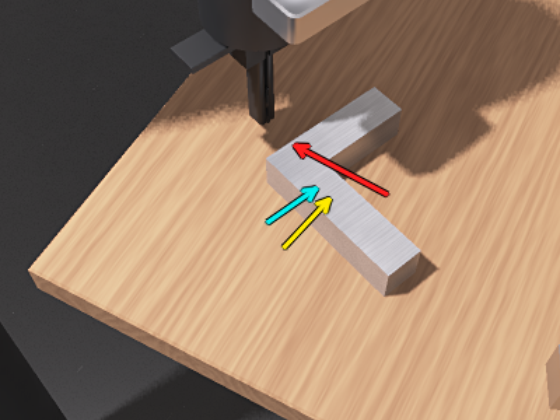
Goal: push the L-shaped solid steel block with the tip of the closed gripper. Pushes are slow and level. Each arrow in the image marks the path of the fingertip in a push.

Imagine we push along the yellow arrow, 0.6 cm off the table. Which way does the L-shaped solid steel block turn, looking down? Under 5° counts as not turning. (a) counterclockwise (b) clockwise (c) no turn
c
